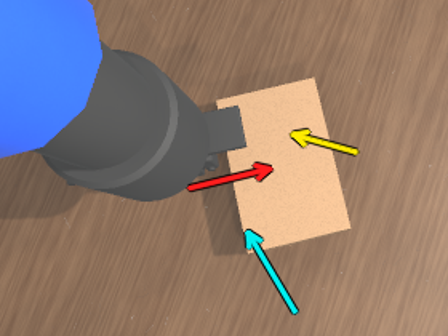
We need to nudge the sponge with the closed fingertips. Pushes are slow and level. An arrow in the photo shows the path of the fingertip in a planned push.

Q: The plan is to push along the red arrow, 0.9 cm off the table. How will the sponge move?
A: It slides along with almost no turn.
